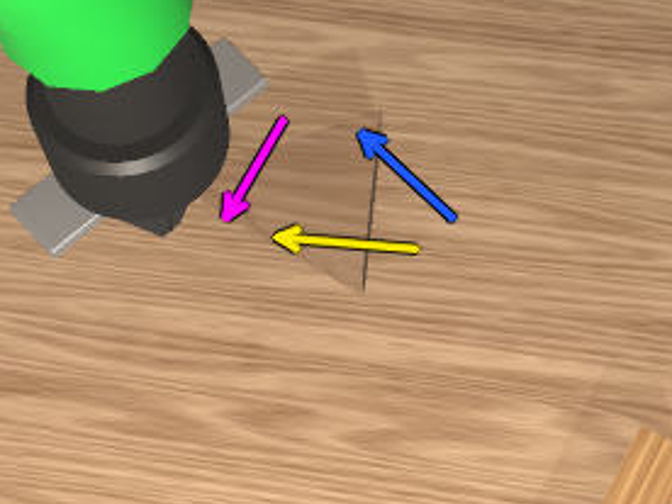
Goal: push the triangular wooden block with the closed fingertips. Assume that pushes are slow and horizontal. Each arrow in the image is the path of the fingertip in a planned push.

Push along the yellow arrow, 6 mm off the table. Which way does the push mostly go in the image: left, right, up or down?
left

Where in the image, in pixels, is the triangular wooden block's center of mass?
[313, 197]

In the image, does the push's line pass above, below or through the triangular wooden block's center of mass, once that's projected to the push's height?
Below it

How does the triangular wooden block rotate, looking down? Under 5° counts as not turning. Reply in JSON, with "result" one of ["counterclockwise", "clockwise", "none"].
{"result": "clockwise"}
